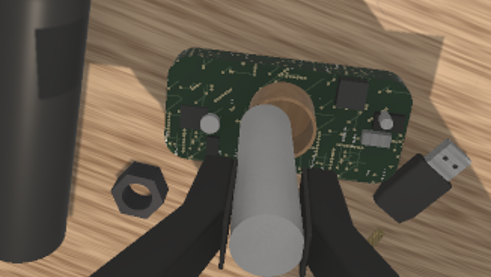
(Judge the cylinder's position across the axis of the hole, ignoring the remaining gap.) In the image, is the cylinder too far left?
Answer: Yes

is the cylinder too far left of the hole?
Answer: yes

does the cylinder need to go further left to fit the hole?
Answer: no

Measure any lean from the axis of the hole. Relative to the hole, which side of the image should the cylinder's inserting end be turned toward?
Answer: Right
